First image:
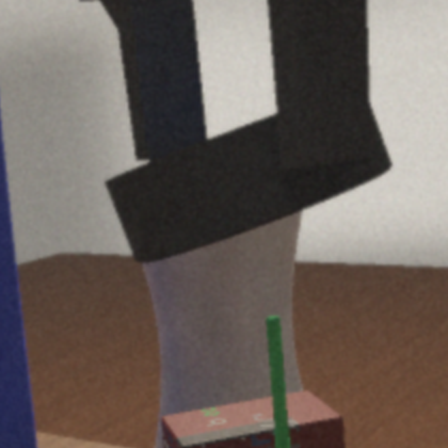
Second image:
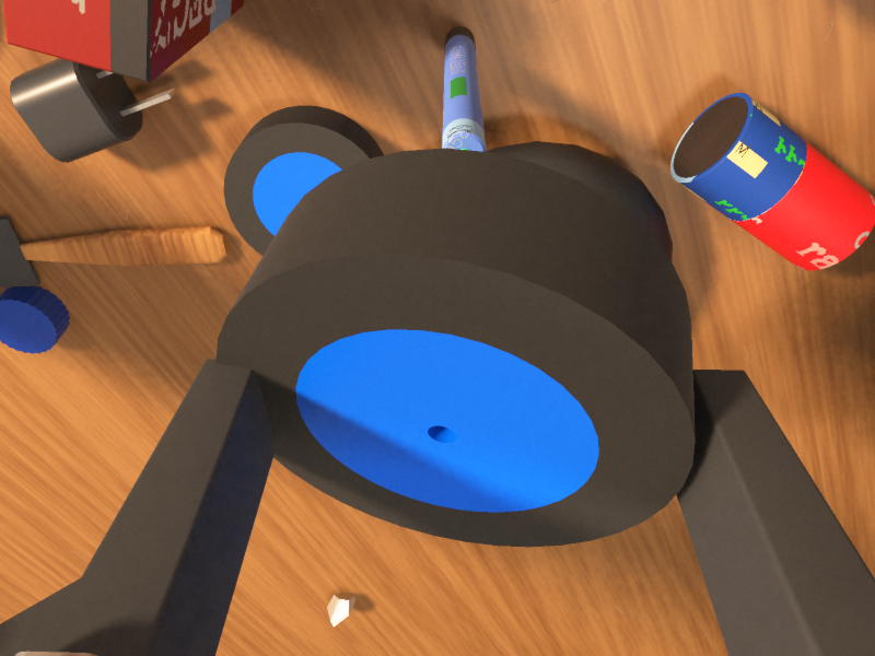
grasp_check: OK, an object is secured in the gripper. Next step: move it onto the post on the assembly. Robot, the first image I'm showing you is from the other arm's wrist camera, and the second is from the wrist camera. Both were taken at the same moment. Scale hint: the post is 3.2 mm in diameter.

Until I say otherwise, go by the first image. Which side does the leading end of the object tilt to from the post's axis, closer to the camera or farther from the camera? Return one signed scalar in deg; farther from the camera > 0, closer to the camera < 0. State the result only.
-4
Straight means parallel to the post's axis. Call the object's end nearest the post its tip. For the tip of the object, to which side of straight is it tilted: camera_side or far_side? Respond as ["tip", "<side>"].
["tip", "camera_side"]
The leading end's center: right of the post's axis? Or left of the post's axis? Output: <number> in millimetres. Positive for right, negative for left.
-0.1
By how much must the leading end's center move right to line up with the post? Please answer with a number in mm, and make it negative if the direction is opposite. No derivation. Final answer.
0.1
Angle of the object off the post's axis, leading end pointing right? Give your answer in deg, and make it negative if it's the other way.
16
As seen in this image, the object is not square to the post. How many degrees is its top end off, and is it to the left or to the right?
16 degrees, to the left
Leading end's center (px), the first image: (264, 215)
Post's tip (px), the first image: (272, 317)
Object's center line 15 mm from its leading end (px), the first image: (239, 147)
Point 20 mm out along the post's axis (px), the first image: (265, 223)
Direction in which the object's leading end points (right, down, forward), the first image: [0.35, 0.93, 0.09]
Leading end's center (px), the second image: (470, 325)
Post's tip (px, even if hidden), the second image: (467, 246)
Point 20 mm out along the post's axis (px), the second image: (470, 317)
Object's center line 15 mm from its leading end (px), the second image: (447, 414)
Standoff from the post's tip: 21.9 mm
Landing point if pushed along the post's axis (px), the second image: (467, 246)
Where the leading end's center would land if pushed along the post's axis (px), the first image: (272, 317)
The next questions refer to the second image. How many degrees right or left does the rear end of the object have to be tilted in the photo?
13° right.
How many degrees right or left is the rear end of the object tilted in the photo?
13° left.
